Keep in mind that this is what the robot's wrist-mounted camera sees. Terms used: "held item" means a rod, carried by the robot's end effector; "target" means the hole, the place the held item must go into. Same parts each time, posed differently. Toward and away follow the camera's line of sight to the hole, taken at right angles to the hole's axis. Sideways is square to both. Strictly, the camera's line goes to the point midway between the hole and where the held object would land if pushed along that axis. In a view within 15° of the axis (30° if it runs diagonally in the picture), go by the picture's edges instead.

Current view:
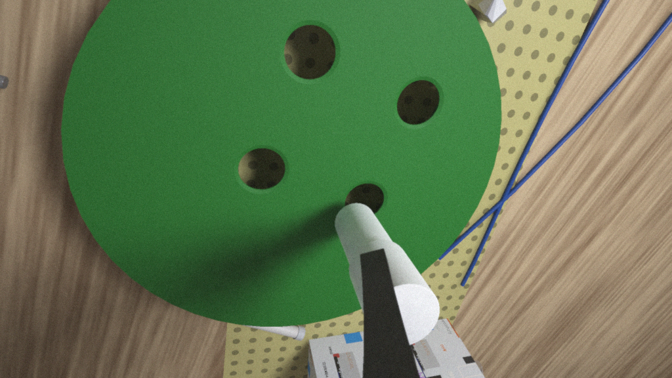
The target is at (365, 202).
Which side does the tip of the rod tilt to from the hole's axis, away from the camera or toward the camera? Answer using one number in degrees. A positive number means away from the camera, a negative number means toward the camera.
+11

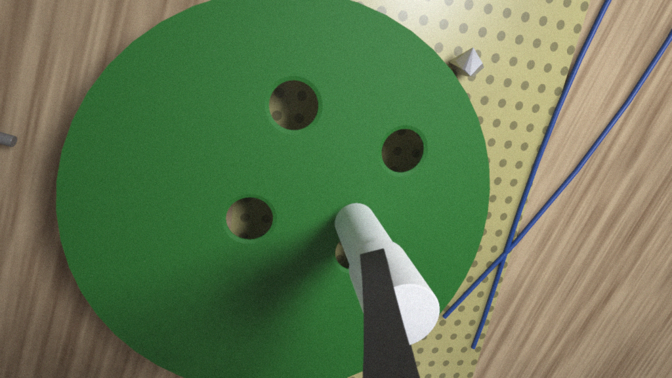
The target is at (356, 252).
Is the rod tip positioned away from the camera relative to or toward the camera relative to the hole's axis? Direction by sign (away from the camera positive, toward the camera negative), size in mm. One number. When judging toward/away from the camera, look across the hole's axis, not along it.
-17.5

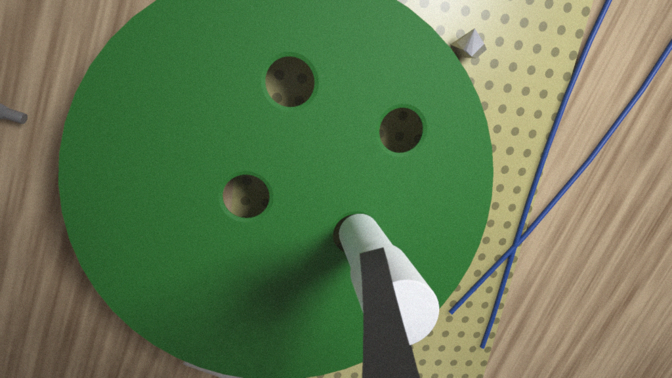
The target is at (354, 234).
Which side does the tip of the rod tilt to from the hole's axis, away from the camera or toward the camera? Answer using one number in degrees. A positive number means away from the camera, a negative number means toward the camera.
+3
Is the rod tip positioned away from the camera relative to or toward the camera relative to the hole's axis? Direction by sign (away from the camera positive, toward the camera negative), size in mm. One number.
-0.4

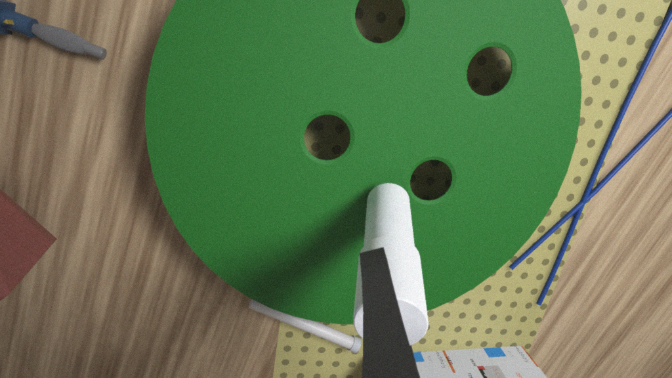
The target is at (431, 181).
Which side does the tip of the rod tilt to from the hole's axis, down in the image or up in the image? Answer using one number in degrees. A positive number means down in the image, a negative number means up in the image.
-9
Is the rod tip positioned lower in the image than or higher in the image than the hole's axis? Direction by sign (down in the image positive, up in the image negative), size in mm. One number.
+8.5

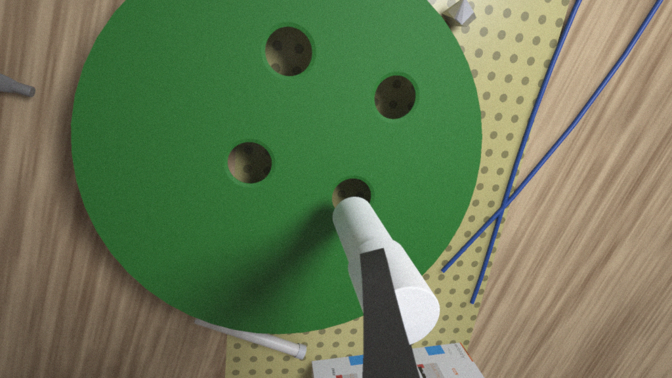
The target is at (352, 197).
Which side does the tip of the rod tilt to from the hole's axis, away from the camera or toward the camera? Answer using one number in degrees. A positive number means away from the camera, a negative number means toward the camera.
-2
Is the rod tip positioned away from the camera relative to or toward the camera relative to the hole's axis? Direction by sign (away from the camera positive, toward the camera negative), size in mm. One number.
+0.2

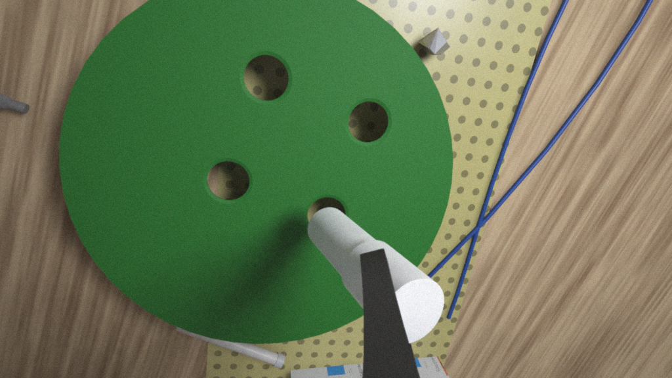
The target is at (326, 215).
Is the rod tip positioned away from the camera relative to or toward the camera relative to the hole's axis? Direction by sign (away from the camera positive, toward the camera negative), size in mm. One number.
-7.2

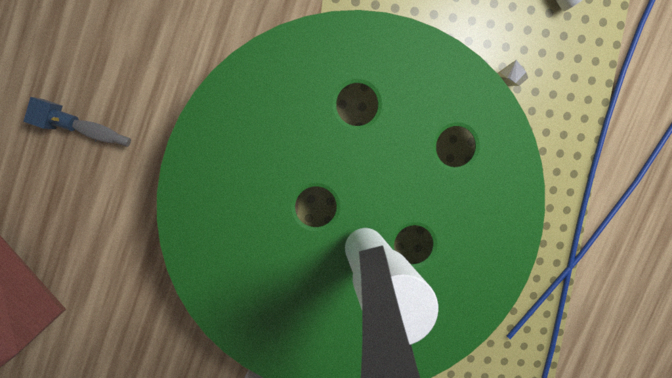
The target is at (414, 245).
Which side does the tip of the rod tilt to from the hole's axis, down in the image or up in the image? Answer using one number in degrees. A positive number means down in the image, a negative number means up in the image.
0
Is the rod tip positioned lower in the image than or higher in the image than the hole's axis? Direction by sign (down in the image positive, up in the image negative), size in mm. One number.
-1.8

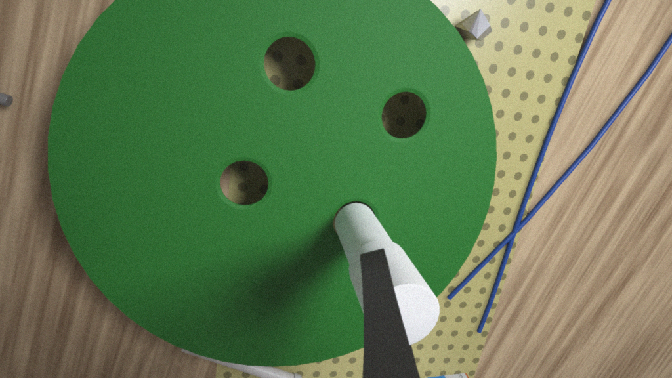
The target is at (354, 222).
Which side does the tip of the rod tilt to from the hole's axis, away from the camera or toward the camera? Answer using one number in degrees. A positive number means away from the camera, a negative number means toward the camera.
0
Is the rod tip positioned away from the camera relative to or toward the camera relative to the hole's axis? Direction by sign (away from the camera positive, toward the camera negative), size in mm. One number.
0.0
